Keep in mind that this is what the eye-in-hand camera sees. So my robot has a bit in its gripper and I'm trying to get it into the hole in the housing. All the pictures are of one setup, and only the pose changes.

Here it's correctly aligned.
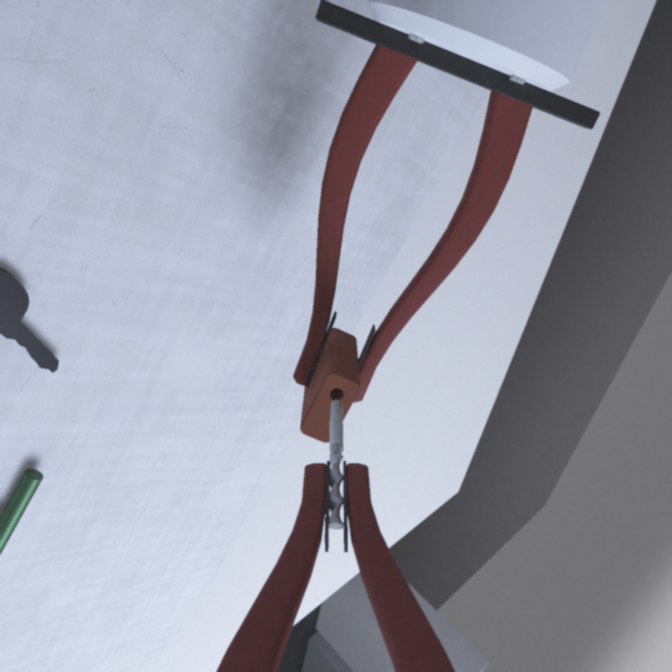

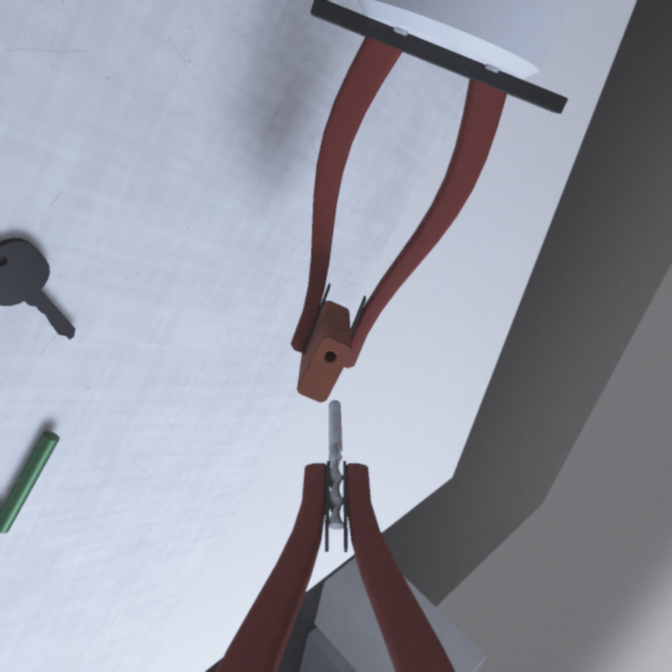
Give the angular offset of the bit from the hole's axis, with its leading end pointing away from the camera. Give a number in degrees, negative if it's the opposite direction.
0
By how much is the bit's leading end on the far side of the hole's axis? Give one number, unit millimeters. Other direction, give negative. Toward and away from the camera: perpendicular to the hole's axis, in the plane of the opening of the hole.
4
